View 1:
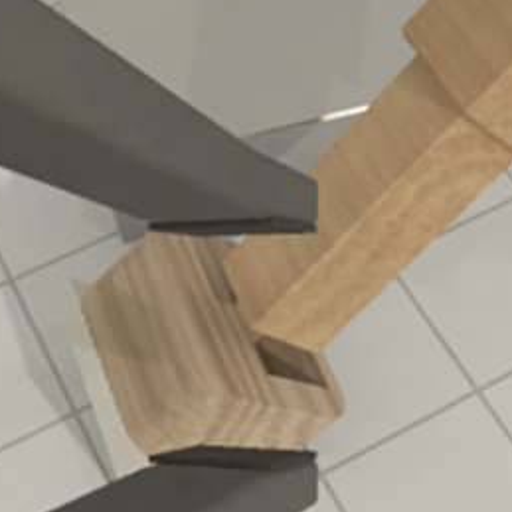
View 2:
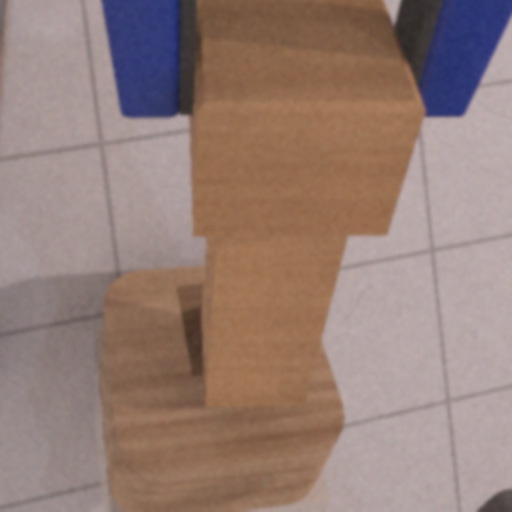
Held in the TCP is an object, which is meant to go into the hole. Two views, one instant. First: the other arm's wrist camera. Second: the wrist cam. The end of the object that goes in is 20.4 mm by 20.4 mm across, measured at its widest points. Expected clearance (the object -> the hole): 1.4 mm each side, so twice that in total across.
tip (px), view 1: (269, 308)
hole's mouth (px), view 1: (280, 340)
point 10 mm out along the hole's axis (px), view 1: (311, 315)
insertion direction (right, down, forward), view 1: [-0.72, 0.58, 0.37]
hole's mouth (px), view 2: (232, 324)
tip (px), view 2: (250, 358)
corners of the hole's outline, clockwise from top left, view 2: (175, 285), (267, 278), (292, 366), (192, 376)
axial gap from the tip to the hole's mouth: 8.3 mm
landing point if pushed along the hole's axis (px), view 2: (244, 378)
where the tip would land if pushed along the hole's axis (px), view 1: (242, 330)
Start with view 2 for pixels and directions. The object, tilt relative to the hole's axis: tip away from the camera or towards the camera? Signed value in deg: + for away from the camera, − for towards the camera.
3.5
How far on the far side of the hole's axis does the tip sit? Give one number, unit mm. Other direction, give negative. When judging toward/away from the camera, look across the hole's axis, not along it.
-11.9
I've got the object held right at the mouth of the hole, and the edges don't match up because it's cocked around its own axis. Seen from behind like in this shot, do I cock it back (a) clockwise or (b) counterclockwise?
b
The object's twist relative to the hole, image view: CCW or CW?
CW
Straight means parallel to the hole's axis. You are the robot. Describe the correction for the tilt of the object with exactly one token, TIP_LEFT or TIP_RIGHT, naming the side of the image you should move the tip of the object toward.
TIP_LEFT
